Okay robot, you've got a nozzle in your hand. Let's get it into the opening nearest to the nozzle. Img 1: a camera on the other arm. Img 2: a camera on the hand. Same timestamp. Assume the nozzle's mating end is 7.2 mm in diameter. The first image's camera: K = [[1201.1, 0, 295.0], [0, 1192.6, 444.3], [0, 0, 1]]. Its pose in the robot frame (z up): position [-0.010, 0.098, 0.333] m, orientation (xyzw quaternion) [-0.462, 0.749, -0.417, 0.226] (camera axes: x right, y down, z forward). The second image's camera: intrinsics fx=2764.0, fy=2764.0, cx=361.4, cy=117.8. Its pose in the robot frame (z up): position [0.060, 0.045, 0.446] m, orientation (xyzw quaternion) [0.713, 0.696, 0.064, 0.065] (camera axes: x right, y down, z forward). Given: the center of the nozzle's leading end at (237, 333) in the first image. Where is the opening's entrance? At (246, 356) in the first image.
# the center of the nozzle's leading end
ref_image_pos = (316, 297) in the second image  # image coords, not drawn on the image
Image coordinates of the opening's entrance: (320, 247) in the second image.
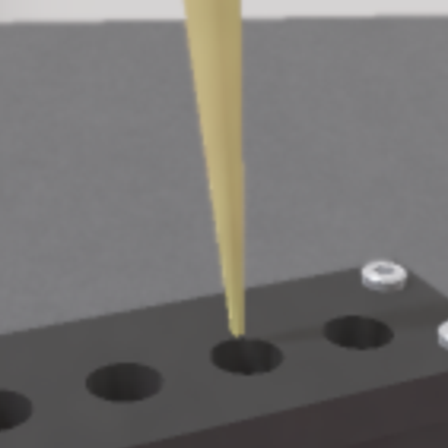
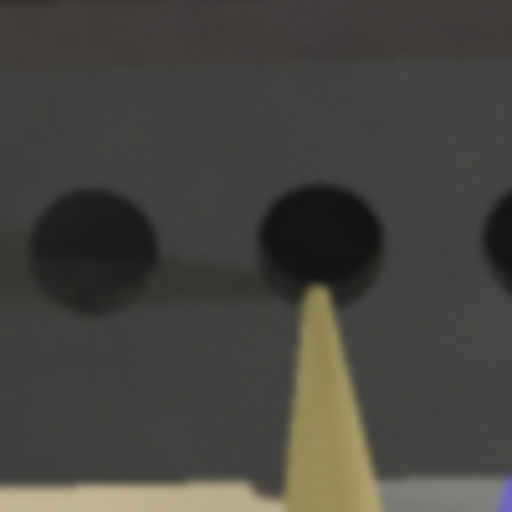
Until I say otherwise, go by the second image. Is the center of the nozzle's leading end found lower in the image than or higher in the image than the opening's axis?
Lower
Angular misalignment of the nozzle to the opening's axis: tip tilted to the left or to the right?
Left
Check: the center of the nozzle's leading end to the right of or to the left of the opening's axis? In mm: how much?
Left, 0.2 mm
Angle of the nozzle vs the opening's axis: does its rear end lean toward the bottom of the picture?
Yes
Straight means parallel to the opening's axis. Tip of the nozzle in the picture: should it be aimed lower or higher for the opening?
lower
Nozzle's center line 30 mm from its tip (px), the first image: (218, 79)
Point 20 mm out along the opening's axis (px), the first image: (250, 198)
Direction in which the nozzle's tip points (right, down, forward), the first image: [0.05, 0.88, 0.46]
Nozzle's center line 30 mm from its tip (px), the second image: (330, 490)
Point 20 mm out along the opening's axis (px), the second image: (315, 321)
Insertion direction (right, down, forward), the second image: [0.00, -0.18, 0.98]
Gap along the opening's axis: 1.5 mm
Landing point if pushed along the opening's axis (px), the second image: (317, 292)
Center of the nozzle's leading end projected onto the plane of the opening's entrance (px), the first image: (237, 344)
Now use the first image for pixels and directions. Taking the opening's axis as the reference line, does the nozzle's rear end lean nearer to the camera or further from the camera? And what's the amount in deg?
Further, 6°
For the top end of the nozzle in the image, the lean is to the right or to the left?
left
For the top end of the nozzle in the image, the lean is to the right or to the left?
left
